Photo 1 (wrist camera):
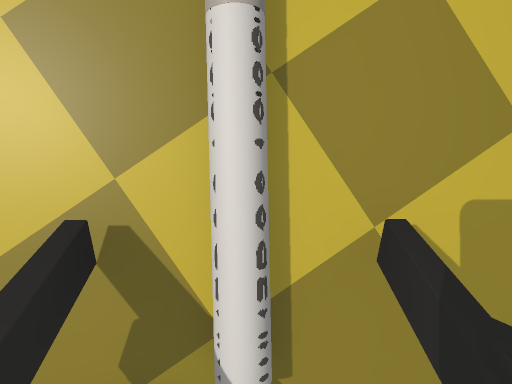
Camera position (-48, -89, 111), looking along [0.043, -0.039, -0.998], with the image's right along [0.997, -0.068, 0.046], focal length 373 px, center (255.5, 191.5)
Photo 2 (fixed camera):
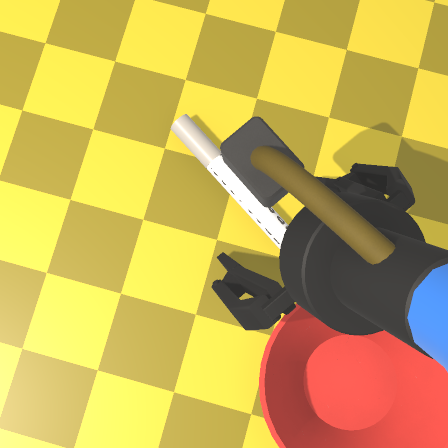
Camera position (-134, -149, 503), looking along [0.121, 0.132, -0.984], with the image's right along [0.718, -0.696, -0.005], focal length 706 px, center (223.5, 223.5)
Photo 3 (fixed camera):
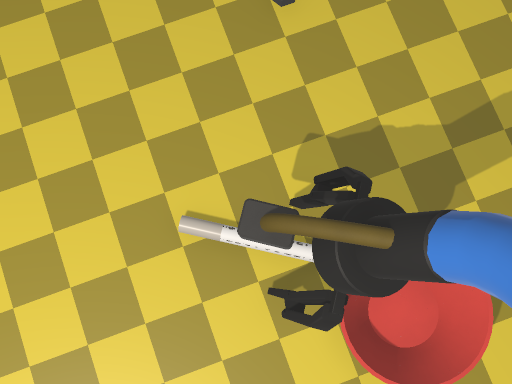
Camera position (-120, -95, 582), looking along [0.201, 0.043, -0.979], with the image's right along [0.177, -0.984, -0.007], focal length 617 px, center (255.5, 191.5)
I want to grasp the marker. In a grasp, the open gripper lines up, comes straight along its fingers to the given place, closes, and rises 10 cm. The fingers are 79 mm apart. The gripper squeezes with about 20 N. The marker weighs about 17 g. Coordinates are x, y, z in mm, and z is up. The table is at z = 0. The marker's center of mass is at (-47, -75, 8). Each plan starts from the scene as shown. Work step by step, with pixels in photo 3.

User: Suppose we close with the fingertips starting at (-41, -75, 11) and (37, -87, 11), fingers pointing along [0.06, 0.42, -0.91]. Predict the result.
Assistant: Open fingertips: (254, 232) and (280, 155)
Their height above the table: 11 mm
Way in: a finger hits the marker at (262, 241).
Answer: A finger hits the marker on the way in.

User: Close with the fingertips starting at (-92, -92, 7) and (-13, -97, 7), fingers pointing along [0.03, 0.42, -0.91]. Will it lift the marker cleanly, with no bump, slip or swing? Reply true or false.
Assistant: Open fingertips: (262, 290) and (282, 208)
Their height above the table: 7 mm
Way in: clear.
The fingers overlap it by 13 mm from their tips.
Width at the pads: 15 mm
Once gripped, the pads press on it head-on.
Weight: about 17 g
Center of mass: (252, 239)
The pads can hold that.
Answer: true

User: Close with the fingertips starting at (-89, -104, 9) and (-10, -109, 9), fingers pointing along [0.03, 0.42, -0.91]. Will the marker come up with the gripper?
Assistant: Open fingertips: (275, 289) and (295, 207)
Their height above the table: 9 mm
Way in: clear.
The fingers overlap it by 11 mm from their tips.
Width at the pads: 15 mm
Once gripped, the pads press on it head-on.
Weight: about 17 g
Center of mass: (252, 239)
The pads can hold that.
Answer: Yes

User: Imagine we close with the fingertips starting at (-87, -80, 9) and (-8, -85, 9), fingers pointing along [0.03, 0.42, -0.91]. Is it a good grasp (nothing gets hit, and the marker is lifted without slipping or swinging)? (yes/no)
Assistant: Open fingertips: (250, 282) and (271, 201)
Their height above the table: 9 mm
Way in: clear.
The fingers overlap it by 11 mm from their tips.
Width at the pads: 15 mm
Once gripped, the pads press on it head-on.
Weight: about 17 g
Center of mass: (252, 239)
The pads can hold that.
Answer: yes

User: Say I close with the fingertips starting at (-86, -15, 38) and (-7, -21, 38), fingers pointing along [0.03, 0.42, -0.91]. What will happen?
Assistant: Open fingertips: (178, 266) and (201, 181)
Their height above the table: 38 mm
Way in: clear.
Between the pads: nothing. They close 21 mm short of it.
Answer: The fingers miss it, and close on air.
